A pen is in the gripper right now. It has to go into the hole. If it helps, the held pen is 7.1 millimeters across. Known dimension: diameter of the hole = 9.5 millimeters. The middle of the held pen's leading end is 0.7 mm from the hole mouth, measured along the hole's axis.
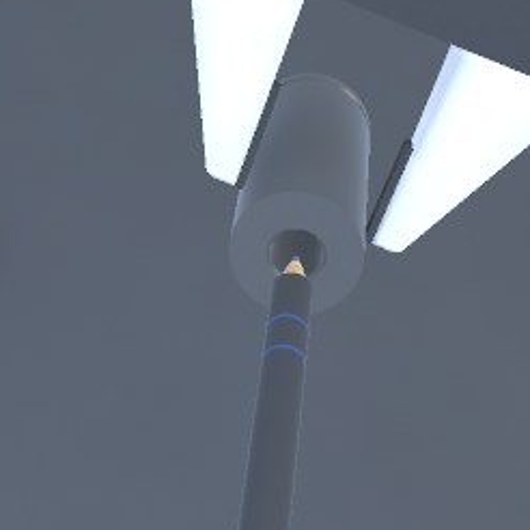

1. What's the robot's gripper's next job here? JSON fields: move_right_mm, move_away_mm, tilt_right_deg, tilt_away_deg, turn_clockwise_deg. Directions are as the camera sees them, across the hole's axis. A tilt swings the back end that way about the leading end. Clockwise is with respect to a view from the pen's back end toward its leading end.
{"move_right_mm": 0.0, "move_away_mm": 0.0, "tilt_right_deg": 0, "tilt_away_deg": 0, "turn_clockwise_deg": 0}
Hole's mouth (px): [296, 255]
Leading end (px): [296, 257]
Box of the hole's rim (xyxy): [269, 230, 323, 279]
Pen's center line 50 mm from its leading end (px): [275, 433]
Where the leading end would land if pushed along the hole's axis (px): [296, 255]
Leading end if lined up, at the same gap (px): [296, 257]
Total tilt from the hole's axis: 0°
